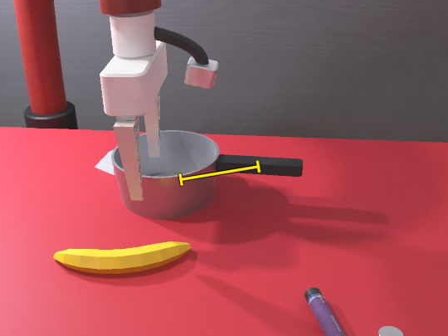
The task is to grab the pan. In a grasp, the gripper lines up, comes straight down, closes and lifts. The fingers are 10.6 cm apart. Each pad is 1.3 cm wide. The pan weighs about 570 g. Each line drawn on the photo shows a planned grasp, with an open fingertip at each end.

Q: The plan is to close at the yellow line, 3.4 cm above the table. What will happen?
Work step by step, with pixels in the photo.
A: Open fingertips: (180, 179) and (258, 166)
Way in: clear.
The fingers overlap it by 3.0 cm from their tips.
Width at the pads: 2.6 cm
Once gripped, the pads press on it about 10° from head-on.
Weight: about 570 g
Center of mass: (171, 179), 6.5 cm horizontally from the middle of where it's gripped
That's more twist than the pads can resist.
Answer: It swings in the fingers, since they grip too far from its center of mass.
